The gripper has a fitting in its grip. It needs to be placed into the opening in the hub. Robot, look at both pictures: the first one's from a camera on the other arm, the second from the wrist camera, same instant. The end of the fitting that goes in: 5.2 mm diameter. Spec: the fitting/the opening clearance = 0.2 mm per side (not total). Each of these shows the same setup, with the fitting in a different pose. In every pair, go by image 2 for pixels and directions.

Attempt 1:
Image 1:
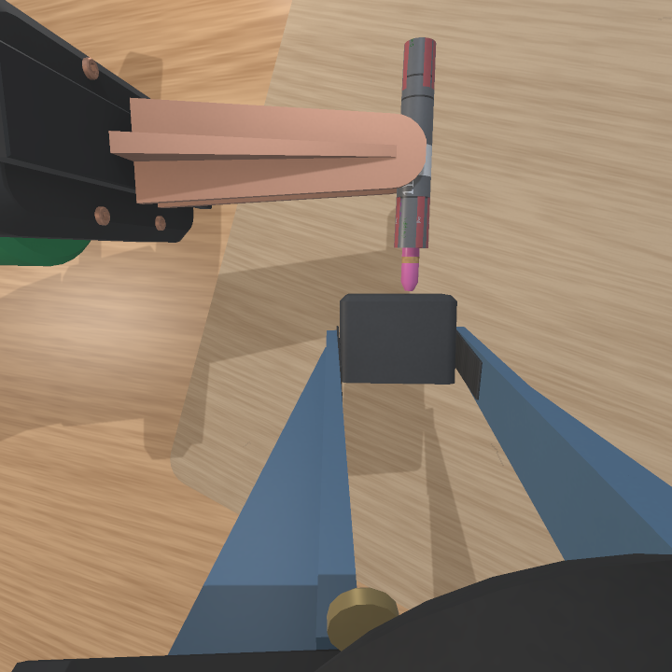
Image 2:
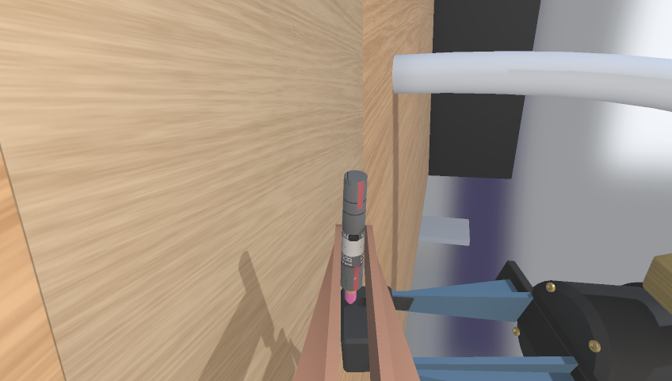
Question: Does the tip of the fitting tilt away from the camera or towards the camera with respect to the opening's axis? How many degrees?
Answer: 1 deg towards
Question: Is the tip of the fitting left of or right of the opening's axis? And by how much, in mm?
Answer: 5 mm left
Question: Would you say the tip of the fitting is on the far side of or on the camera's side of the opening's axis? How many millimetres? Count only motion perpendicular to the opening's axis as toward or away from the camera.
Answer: 0 mm
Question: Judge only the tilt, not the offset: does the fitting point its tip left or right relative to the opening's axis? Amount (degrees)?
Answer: 4 deg left
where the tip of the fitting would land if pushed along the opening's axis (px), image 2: (350, 302)
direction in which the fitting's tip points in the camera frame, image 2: [-0.01, 0.85, 0.53]

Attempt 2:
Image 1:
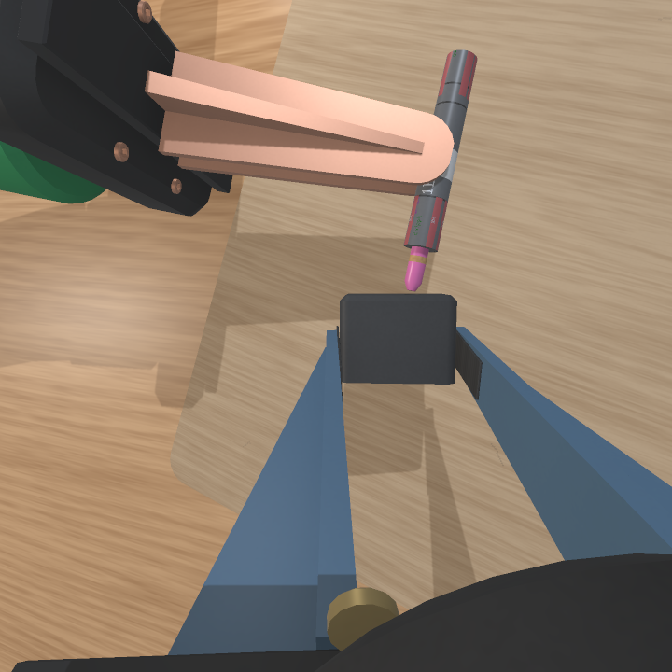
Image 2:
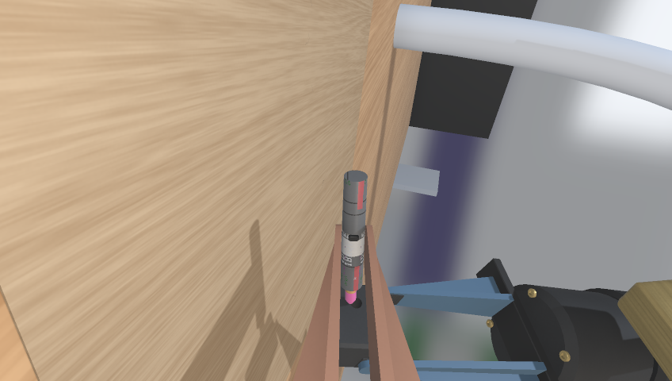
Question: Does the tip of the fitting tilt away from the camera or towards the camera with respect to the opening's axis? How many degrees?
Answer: 11 deg towards
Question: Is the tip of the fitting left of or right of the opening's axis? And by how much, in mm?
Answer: 3 mm left
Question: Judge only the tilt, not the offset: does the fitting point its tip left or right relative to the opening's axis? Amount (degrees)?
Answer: 6 deg right
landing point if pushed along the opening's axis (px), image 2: (350, 302)
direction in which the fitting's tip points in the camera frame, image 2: [-0.01, 0.85, 0.53]

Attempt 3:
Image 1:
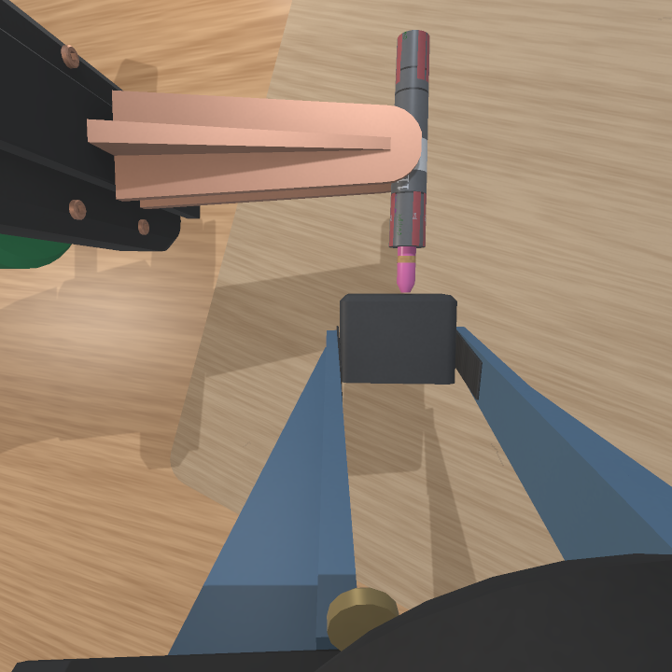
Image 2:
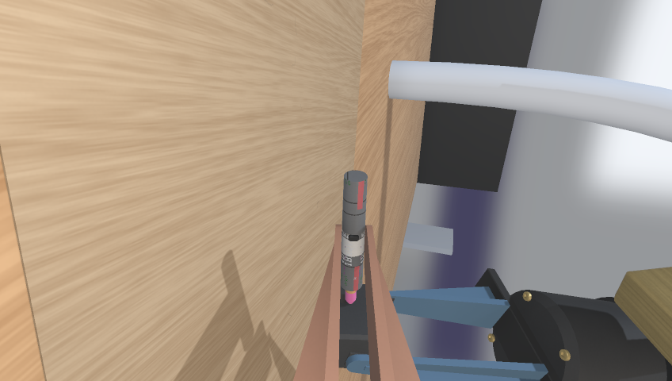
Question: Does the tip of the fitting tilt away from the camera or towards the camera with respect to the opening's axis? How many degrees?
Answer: 1 deg towards
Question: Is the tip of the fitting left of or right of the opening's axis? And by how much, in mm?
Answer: 3 mm right
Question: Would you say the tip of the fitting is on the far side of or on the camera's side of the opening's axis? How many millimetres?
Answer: 2 mm to the camera's side
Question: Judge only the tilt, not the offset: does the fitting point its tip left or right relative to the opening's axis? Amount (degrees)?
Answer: 1 deg right
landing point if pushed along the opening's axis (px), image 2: (350, 302)
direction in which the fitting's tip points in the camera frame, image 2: [-0.01, 0.85, 0.53]
